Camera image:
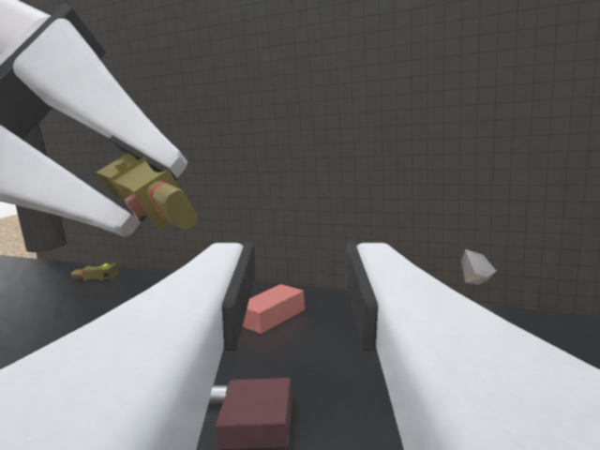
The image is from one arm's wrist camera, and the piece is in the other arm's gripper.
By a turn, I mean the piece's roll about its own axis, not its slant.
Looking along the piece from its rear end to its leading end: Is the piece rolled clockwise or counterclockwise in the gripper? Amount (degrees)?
17° counterclockwise
